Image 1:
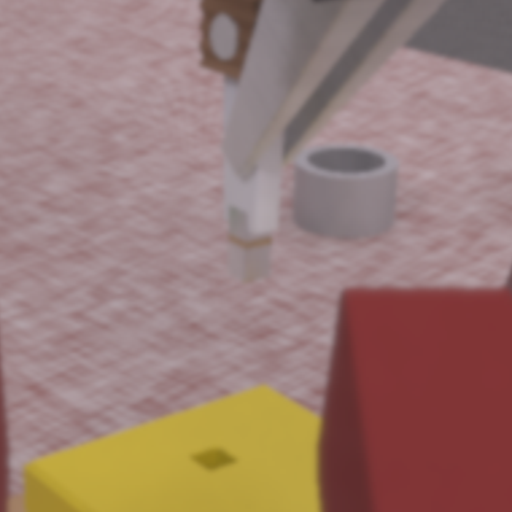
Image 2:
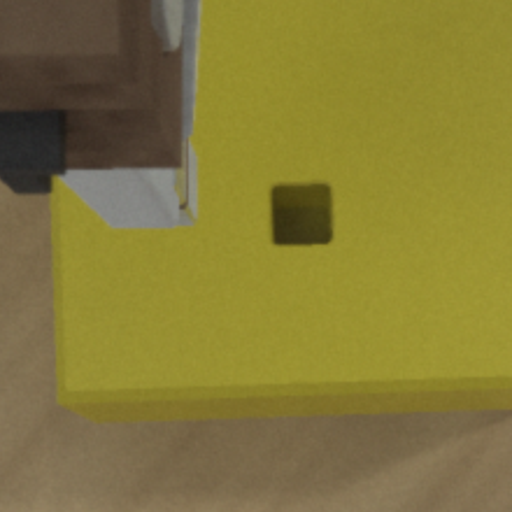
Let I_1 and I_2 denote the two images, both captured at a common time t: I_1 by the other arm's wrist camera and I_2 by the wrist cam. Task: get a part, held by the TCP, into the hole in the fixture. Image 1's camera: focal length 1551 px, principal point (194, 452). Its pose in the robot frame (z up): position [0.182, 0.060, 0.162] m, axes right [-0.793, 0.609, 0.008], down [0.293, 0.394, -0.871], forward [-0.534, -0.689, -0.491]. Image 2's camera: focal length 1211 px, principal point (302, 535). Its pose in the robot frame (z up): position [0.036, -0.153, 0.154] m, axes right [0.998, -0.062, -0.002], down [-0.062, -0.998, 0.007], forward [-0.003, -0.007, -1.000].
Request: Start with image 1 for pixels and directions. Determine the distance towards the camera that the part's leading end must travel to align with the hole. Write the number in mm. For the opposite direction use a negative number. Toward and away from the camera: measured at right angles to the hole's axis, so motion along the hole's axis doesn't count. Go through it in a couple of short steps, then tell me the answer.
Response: Image 1: tip at (248, 275), hole at (213, 457)
Image 2: tip at (162, 190), hole at (301, 214)
Let g be the gap along the axis, d the offset away from image 1's camera, and s the offset to the right in image 1
s ≈ 5.3 mm
In image 1 it looks 30.9 mm out along the axis: 0.87 g + 0.49 d - 0.01 s = 30.9
In image 2 it looks 1.9 mm out along the axis: 0.25 g - 0.78 d + 0.58 s = 1.9
Solving: g = 29.4 mm, d = 10.9 mm
Answer: +10.9
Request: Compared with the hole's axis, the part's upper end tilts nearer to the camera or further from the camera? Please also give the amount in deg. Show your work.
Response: Tip at (248, 275)
30 mm back along its center line: (254, 98)
If it were straight, that would be at (253, 100)
The difference has a component of 2.6 px further from the camera
At about 1.83 px/mm, that's 2.6 / 1.83 = 1.4 mm
Its upper end leans asin(1.4 / 30) = 3° that way, so its tip points nearer to the camera
Answer: further, 3°
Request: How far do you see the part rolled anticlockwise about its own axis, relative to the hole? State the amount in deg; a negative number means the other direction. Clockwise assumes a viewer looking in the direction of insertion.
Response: -2
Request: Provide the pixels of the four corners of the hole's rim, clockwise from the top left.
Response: (188, 455), (217, 445), (238, 460), (209, 470)
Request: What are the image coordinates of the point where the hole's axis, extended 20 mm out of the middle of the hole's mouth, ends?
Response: (215, 352)
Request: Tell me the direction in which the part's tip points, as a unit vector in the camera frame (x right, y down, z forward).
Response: [-0.02, 0.89, 0.45]
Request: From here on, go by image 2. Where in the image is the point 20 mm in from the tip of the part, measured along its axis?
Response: (112, 111)
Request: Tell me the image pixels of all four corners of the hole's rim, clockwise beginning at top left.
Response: (270, 185), (330, 182), (332, 243), (272, 245)
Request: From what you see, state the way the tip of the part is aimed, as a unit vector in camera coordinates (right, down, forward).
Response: [0.04, -0.04, 1.00]
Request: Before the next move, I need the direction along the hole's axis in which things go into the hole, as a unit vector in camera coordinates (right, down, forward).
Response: [0.00, -0.01, 1.00]
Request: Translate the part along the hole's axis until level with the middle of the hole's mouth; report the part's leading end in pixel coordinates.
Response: (196, 271)
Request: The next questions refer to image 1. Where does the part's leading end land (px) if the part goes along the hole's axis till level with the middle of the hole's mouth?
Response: (244, 428)
